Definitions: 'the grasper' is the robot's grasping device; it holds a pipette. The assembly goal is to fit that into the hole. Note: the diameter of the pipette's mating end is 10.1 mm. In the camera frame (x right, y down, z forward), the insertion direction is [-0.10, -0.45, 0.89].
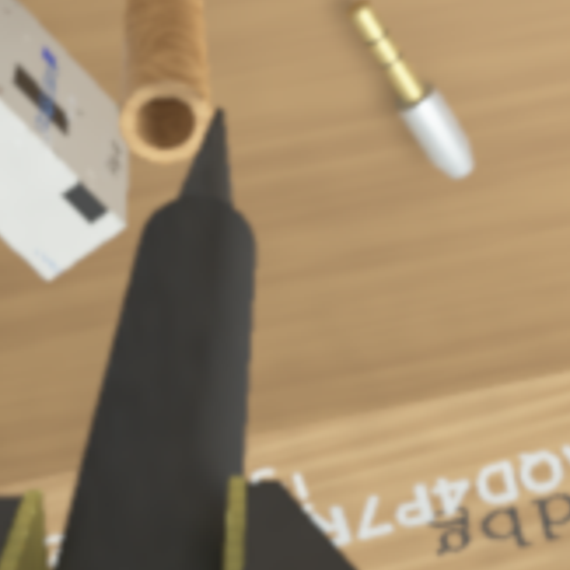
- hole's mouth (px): [165, 123]
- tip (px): [219, 113]
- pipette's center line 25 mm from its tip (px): [210, 170]
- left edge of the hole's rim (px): [133, 124]
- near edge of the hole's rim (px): [163, 95]
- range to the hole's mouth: 21.7 cm
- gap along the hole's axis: 4.4 mm
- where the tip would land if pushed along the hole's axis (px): [217, 100]

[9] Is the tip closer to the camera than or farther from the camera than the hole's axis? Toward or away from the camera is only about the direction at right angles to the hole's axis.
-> closer

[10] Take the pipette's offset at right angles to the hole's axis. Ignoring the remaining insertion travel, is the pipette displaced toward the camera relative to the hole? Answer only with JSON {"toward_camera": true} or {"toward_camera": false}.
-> {"toward_camera": true}

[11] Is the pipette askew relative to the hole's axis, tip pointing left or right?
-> right

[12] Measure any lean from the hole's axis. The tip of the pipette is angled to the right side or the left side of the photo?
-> It is angled to the right side.

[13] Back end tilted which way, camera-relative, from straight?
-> Toward the camera.
